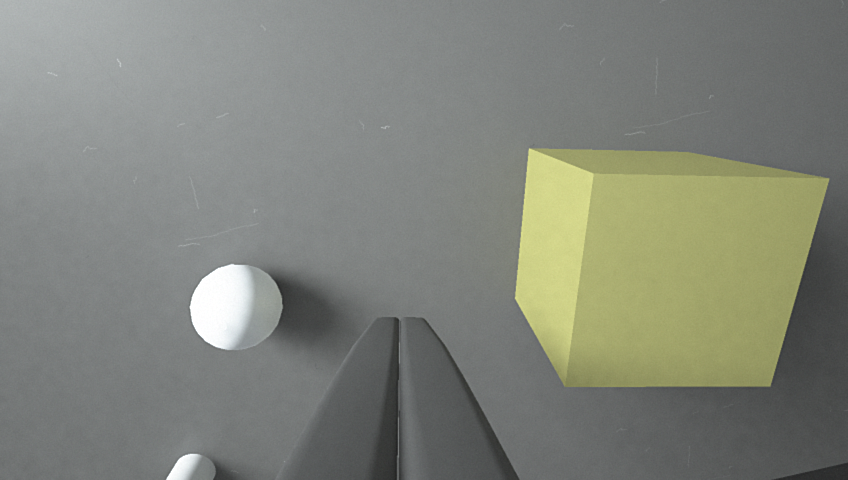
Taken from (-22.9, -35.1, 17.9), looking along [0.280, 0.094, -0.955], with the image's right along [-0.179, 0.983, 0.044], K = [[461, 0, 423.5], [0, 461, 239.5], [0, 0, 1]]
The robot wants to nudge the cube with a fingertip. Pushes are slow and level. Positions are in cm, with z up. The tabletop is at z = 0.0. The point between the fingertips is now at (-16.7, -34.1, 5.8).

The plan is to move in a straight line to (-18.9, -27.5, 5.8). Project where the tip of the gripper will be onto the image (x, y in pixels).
(638, 289)

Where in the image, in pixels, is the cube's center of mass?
(634, 252)

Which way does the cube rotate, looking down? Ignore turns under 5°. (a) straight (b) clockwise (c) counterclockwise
a

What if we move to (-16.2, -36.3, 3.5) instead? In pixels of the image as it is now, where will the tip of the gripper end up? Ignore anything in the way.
(332, 297)

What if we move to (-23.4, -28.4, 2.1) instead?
(598, 121)

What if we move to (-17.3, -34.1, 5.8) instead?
(405, 306)

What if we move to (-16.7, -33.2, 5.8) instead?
(431, 330)
